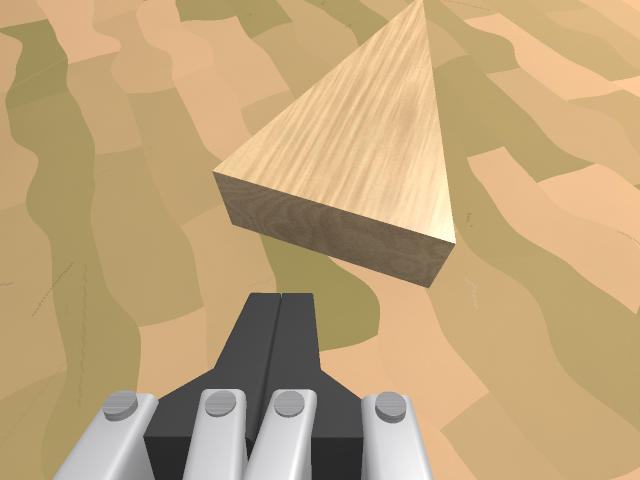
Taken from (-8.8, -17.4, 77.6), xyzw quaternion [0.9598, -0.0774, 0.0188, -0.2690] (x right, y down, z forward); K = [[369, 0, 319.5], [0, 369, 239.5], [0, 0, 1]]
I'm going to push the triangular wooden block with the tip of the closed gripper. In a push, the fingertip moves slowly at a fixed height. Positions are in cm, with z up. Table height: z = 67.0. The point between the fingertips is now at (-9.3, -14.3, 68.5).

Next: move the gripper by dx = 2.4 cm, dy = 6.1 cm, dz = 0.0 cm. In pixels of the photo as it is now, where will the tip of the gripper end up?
(333, 143)

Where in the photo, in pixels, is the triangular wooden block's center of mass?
(364, 144)

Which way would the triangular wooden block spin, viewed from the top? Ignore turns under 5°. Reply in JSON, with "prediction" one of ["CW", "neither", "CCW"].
{"prediction": "CW"}

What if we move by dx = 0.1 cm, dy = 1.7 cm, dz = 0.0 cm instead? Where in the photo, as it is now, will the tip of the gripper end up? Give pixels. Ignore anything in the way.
(280, 266)

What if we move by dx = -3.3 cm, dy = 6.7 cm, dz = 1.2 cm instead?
(151, 122)

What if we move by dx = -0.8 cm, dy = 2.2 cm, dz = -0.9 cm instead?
(251, 267)
